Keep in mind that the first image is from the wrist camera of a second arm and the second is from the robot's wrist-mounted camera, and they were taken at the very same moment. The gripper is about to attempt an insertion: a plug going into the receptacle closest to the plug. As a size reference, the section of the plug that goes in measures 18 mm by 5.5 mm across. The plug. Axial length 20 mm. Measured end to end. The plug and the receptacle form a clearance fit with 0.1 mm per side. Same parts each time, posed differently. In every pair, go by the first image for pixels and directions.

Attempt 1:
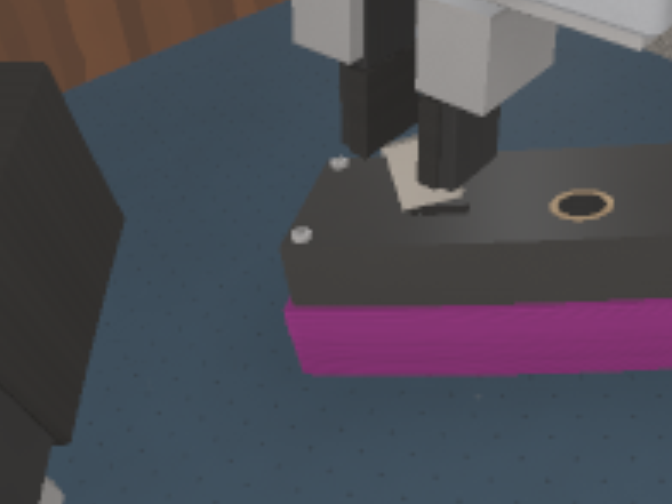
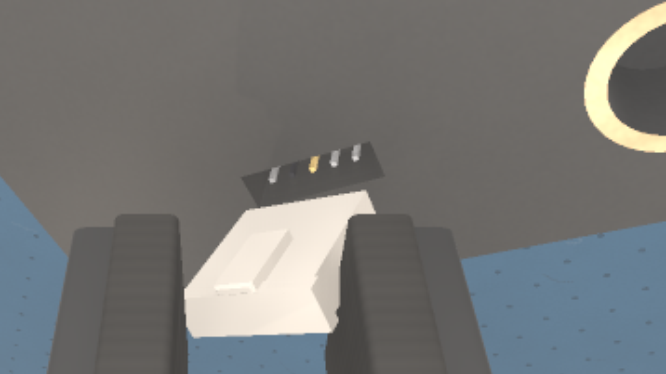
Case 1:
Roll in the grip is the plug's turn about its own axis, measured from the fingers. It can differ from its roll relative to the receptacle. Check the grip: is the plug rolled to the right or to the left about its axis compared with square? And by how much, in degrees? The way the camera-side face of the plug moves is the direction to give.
Right, 29°
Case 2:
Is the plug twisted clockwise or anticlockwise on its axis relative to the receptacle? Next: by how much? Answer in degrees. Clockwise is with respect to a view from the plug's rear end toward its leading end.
Anticlockwise, 2°
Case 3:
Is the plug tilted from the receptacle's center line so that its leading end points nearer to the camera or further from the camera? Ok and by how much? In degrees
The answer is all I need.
Nearer, 12°
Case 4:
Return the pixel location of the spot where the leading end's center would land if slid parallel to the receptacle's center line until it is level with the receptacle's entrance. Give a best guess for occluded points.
[435, 215]
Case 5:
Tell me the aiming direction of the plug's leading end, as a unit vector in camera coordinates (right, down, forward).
[0.27, 0.94, 0.20]
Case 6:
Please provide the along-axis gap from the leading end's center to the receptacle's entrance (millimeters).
4.7 mm

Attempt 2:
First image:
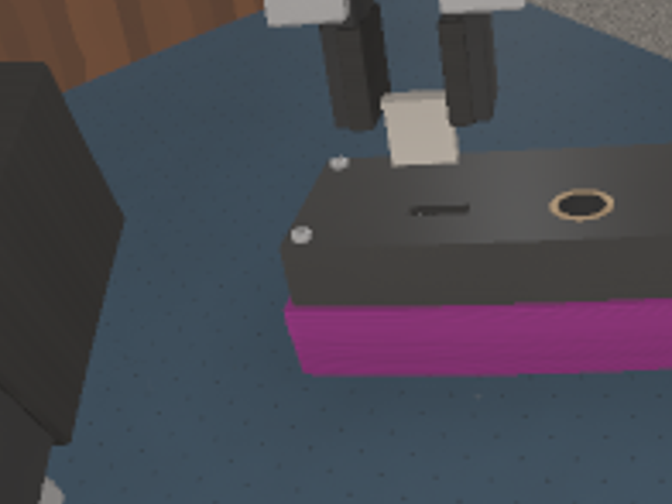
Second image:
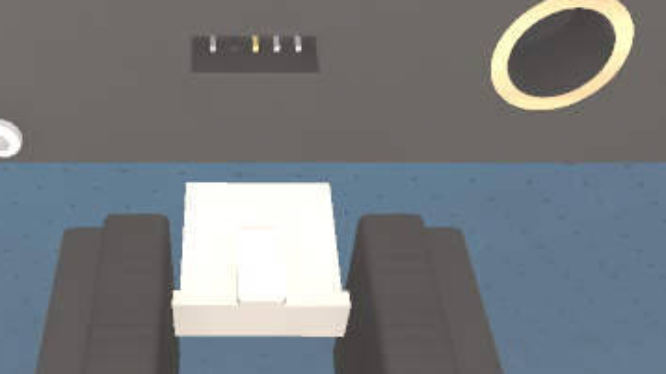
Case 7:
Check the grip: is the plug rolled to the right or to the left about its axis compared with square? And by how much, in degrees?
0°
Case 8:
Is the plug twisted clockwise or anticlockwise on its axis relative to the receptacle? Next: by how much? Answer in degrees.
0°
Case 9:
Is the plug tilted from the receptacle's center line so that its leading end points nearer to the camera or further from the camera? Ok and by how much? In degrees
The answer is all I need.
Further, 2°
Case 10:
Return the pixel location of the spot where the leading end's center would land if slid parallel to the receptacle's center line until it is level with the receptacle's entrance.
[434, 223]
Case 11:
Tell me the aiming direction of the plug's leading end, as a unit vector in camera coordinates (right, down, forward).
[0.10, 0.90, 0.42]
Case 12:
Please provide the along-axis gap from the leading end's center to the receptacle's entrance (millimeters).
20.2 mm

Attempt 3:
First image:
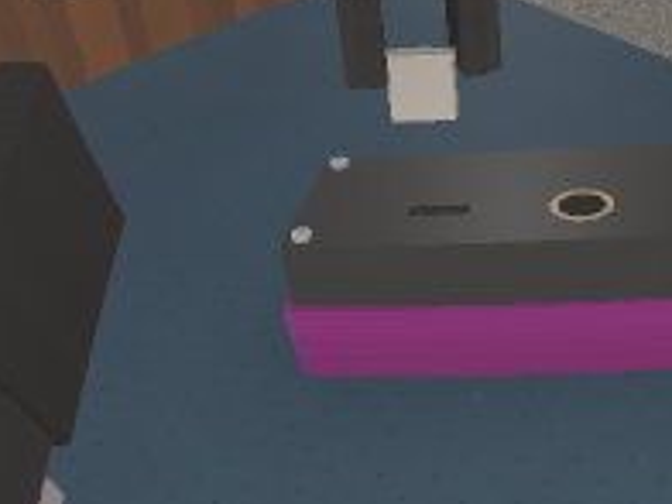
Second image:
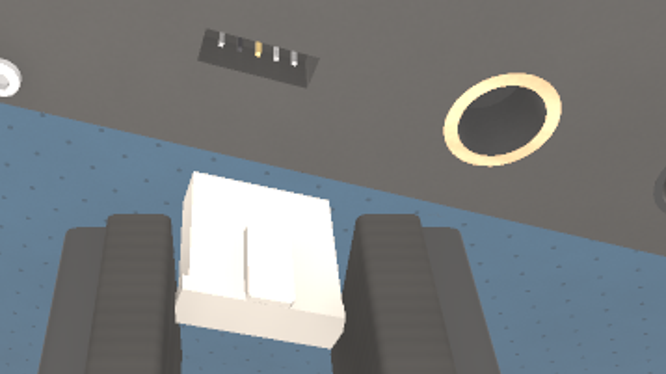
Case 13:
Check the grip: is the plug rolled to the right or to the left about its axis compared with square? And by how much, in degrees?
Left, 16°
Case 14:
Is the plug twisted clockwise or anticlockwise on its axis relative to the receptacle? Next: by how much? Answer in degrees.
Clockwise, 1°
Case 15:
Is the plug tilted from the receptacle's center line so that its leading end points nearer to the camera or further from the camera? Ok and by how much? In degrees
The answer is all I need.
Further, 1°
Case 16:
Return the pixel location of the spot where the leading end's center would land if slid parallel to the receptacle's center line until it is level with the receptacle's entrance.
[437, 213]
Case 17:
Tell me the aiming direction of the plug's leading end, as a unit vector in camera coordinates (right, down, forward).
[0.06, 0.91, 0.41]
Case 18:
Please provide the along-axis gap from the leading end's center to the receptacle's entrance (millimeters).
30.6 mm

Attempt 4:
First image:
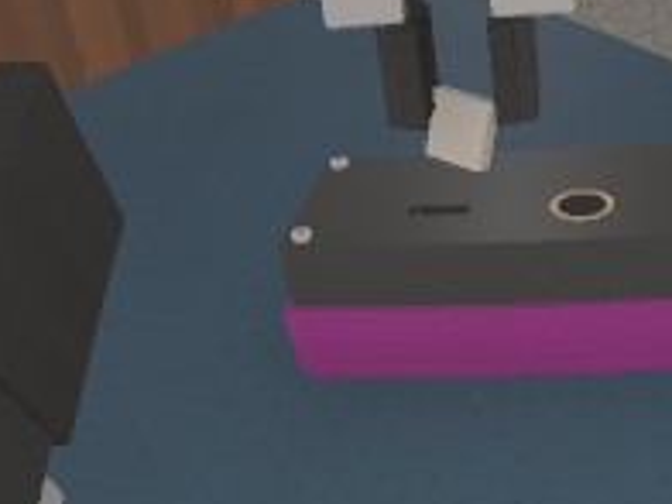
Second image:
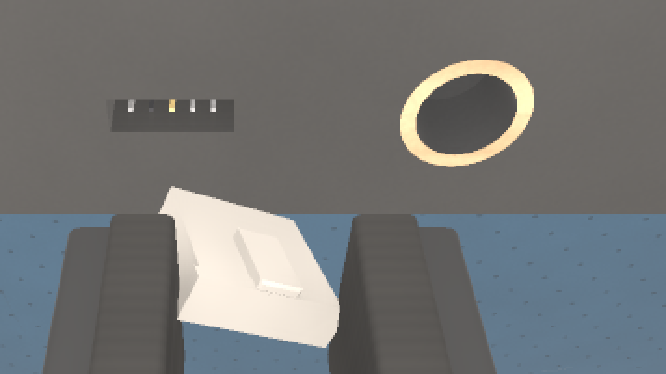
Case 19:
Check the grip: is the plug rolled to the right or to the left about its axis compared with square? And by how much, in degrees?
Left, 25°
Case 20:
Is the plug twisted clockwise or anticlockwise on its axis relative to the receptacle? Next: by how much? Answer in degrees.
Clockwise, 26°
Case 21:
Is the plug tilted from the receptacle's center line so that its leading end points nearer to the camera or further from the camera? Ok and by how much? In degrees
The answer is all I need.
Nearer, 8°
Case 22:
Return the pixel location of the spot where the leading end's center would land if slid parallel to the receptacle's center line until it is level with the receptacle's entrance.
[463, 215]
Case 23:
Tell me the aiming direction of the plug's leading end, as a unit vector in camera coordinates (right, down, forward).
[-0.16, 0.96, 0.23]
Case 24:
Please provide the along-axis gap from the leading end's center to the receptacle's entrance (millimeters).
17.3 mm

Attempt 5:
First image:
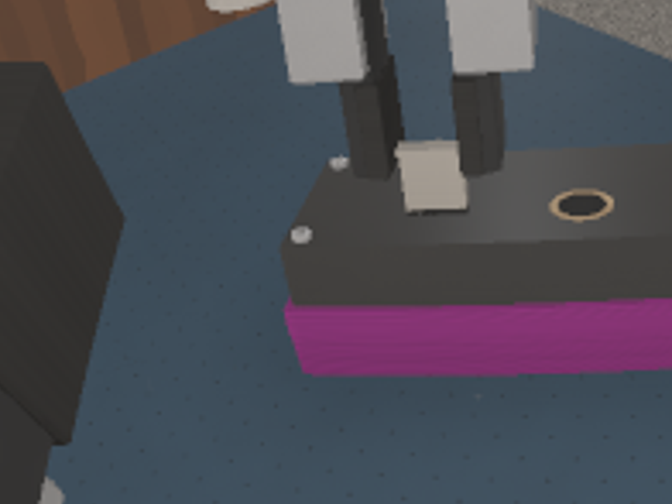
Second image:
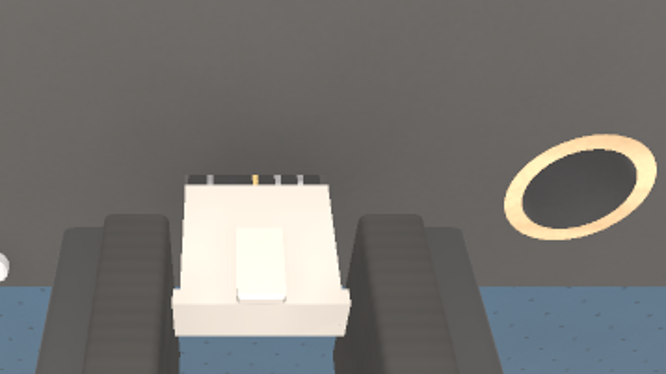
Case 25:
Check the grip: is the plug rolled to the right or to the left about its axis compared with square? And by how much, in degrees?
0°
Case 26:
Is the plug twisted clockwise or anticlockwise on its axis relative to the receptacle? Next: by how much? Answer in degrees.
0°
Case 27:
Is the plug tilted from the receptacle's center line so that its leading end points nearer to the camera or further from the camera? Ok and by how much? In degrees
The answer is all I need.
0°
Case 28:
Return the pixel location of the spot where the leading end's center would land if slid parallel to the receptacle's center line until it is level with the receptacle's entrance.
[438, 210]
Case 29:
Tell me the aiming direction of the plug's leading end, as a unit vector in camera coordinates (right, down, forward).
[0.09, 0.92, 0.39]
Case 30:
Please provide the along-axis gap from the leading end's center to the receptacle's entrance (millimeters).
1.6 mm
